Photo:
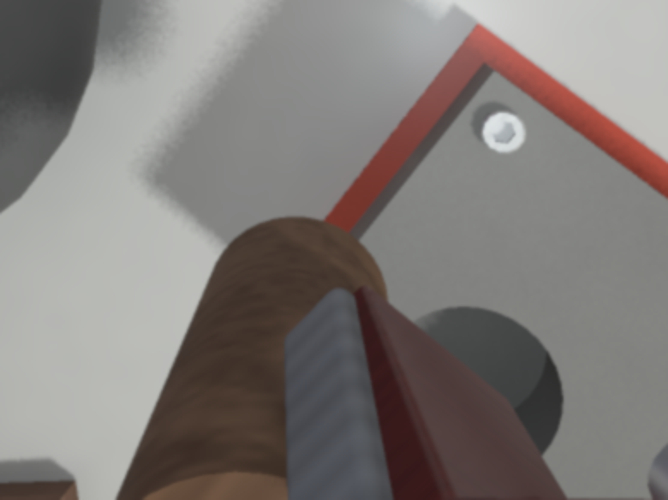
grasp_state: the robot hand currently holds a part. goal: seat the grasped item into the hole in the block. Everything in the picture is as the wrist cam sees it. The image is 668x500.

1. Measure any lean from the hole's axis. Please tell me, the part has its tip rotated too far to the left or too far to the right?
Too far to the left.
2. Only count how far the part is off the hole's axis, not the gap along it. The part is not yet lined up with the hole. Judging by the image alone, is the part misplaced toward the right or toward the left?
Toward the left
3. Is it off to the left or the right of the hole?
left
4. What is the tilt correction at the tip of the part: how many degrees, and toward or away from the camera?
4.2° away from the camera
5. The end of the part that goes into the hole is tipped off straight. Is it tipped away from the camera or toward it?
toward
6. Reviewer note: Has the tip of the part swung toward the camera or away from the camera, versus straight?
The tip has swung 4.2° toward the camera.
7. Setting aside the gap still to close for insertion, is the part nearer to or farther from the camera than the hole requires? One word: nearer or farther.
nearer
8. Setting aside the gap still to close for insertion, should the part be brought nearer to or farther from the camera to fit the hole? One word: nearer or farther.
farther
